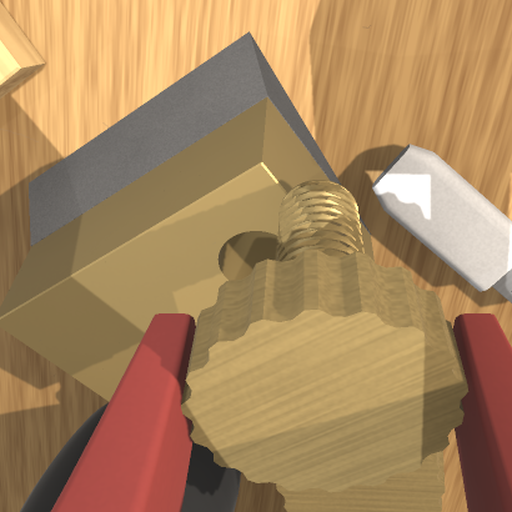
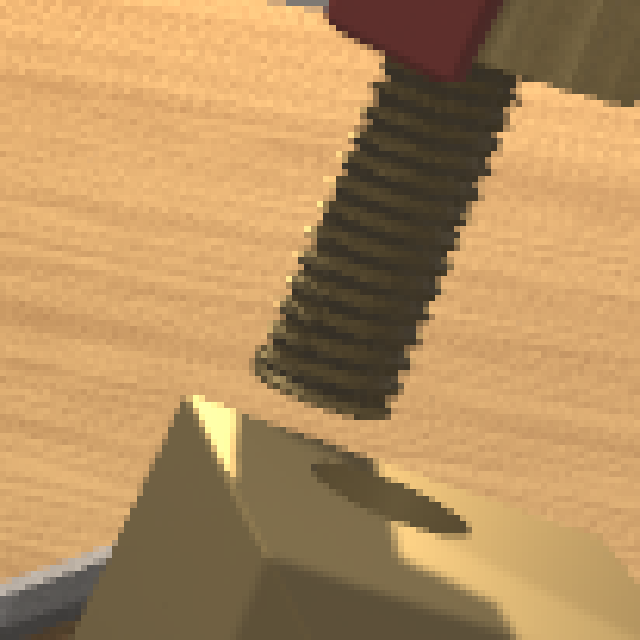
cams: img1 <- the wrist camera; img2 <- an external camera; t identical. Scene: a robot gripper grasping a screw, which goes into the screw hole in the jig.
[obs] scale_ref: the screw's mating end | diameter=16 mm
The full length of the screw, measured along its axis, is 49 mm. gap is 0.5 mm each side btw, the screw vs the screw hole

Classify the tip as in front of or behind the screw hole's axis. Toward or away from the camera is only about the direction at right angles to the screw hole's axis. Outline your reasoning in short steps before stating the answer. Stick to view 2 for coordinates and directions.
View 2: tip at [319, 393], screw hole at [391, 499]
View 1: tip at [318, 212], screw hole at [257, 262]
Let g be the gap along the axis, d the offset away from view 2's camera, and s the offset to the right in view 2
s ≈ -11.0 mm
In view 2 it looks 6.5 mm out along the axis: 0.98 g + 0.2 d = 6.5
In view 1 it looks 11.2 mm across the axis (right is positive): 0.92 d + 0.39 s = 11.2
Solving: g = 3.2 mm, d = 16.8 mm
Answer: behind

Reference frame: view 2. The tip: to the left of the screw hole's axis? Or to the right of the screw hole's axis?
left
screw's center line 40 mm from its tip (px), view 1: [323, 364]
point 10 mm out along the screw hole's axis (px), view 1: [255, 293]
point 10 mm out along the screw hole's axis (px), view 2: [436, 400]
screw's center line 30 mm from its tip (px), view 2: [438, 110]
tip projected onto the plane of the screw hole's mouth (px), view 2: [304, 425]
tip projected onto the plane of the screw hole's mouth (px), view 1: [318, 202]

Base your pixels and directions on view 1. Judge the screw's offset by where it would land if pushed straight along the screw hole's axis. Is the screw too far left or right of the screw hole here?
right
